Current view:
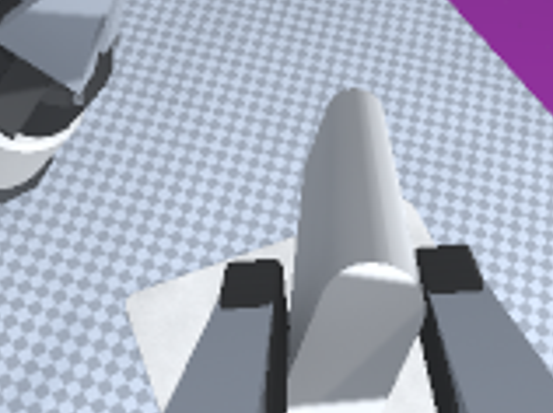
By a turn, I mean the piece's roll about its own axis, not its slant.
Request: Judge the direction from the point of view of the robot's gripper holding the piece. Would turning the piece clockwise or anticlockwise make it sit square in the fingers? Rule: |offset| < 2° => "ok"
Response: anticlockwise
